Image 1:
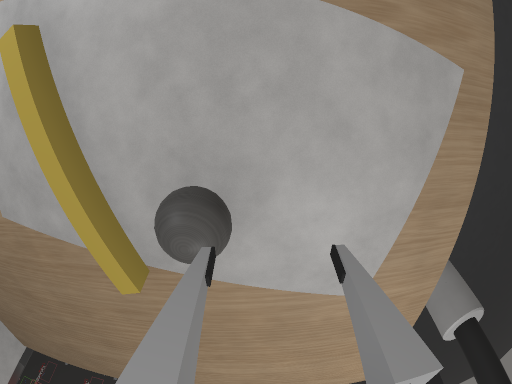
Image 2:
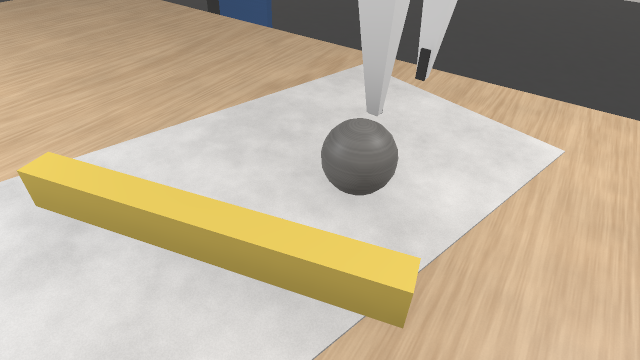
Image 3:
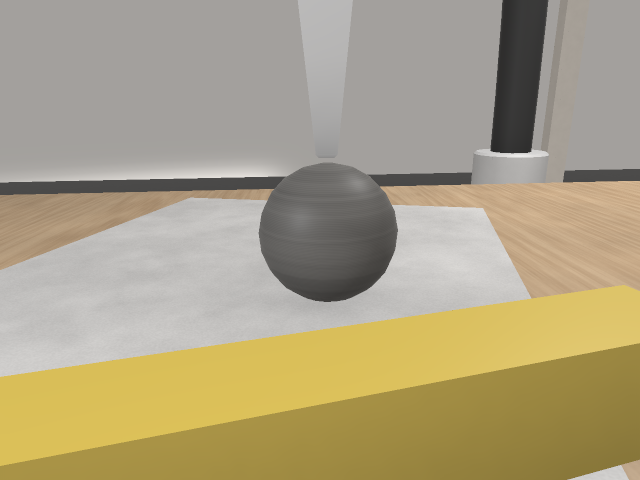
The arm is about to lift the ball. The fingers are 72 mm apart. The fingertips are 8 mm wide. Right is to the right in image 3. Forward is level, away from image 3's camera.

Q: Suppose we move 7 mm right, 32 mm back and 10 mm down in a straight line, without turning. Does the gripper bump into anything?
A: Yes
